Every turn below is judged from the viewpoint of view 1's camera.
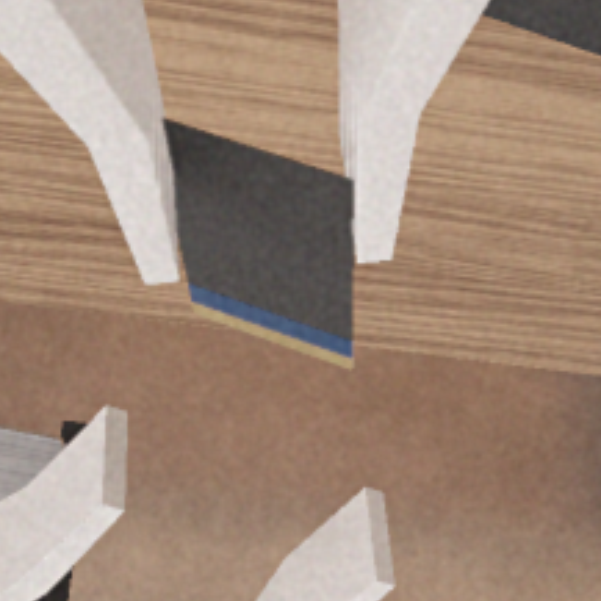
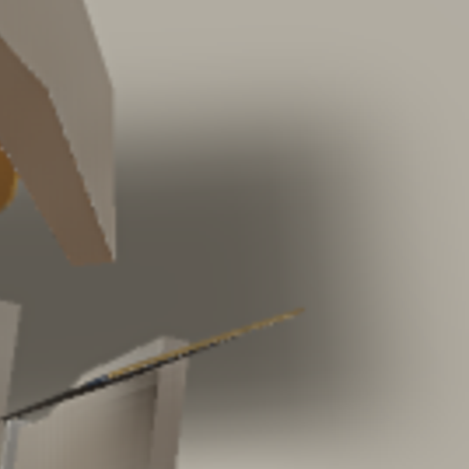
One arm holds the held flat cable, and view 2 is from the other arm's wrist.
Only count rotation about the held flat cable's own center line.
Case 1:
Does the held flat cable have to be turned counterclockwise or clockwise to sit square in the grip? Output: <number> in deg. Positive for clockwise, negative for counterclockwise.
-28
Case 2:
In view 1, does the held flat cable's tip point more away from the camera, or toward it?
away
